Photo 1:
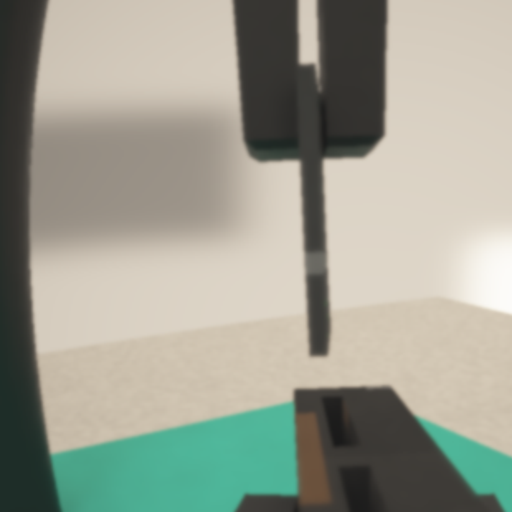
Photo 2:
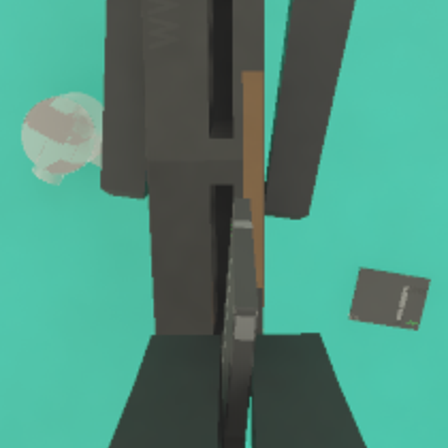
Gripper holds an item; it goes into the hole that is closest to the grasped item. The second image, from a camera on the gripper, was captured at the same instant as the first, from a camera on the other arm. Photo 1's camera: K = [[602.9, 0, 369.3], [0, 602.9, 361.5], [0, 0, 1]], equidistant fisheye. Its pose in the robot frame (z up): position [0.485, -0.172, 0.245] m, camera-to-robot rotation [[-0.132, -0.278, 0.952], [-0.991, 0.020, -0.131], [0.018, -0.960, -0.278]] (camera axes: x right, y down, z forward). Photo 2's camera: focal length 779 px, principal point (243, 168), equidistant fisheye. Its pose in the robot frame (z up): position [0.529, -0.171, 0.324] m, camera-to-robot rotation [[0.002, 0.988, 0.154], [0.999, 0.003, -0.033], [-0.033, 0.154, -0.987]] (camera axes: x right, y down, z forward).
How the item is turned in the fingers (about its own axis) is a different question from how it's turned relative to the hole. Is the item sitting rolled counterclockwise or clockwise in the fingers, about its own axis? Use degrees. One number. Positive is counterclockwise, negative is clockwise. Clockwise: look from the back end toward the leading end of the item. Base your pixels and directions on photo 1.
-5

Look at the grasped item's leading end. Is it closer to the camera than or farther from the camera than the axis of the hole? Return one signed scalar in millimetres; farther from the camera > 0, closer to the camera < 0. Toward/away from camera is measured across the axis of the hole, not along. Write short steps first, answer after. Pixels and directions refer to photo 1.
Photo 1: leading end at (322, 341), hole at (338, 417)
Photo 2: leading end at (234, 285), hole at (223, 268)
Let g be the gap along the axis, d the offset away from photo 1's camera, and s the offset to the right in photo 1
s ≈ -1.9 mm
In photo 1 it looks 9.7 mm out along the axis: 0.96 g + 0.26 d = 9.7
In photo 2 it looks 2.0 mm out along the axis: 0.38 g + 0.92 d + 0.05 s = 2.0
Solving: g = 10.7 mm, d = -2.1 mm
So: -2.1

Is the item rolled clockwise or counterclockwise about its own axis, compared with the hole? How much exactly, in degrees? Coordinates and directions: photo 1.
clockwise, 5°

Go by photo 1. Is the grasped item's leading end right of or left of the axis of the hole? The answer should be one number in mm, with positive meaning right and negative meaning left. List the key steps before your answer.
Leading end at (322, 341), hole at (338, 417)
Gap along the axis ≈ 10.7 mm
Pushed straight in, it lands at (324, 422)
Its miss has a component of 14.3 px left
Scale that way ≈ 7.57 px/mm
Offset = 14.3 / 7.57 = 1.9 mm
So: -1.9
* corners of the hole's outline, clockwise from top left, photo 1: (320, 396), (342, 396), (362, 446), (333, 447)
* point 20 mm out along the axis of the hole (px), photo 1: (335, 267)
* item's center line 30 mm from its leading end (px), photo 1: (311, 106)
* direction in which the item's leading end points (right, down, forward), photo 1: [0.04, 0.98, 0.18]
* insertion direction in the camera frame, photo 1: [0.01, 0.98, 0.17]
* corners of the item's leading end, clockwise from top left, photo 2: (233, 197), (250, 198), (236, 365), (221, 364)
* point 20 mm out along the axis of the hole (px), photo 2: (216, 331)
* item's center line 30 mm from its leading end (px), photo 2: (236, 411)
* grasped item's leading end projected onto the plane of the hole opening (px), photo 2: (237, 255)

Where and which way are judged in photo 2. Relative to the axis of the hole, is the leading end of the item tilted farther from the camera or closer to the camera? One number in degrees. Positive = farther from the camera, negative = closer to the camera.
0

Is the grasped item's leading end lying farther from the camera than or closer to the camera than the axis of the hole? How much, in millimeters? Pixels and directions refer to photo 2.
closer, 2.3 mm

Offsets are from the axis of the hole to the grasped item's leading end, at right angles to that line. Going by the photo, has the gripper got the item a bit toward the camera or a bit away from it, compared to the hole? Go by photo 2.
A bit toward the camera, 2.3 mm.
